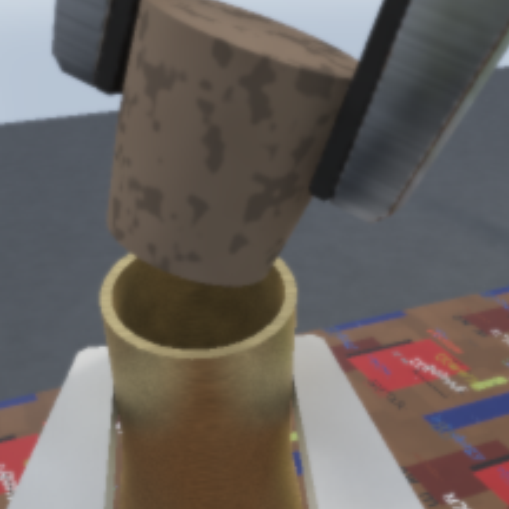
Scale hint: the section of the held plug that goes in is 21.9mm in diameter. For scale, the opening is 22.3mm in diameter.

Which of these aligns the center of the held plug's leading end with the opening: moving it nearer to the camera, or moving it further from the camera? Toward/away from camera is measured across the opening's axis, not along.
Further
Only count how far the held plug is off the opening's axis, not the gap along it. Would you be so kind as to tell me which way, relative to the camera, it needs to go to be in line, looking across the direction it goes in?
Away from the camera
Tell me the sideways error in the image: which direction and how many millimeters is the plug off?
Left, 0.7 mm
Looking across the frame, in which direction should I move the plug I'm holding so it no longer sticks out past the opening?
To the right.
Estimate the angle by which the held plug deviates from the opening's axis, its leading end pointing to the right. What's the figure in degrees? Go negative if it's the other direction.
-19.9
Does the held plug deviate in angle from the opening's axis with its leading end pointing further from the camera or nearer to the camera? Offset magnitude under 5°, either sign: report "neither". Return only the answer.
Nearer
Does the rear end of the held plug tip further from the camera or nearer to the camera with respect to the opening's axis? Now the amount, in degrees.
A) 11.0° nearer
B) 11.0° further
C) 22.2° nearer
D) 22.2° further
B
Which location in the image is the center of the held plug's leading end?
[190, 241]
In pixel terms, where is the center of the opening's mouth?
[198, 290]
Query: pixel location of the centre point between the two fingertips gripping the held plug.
[219, 139]
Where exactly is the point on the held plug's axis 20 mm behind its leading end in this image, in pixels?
[249, 62]
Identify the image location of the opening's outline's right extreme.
[284, 285]
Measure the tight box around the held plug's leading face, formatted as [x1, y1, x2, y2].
[107, 202, 269, 286]
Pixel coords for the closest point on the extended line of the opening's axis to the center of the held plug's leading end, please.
[193, 199]
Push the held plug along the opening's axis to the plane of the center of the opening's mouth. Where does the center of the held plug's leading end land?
[195, 334]
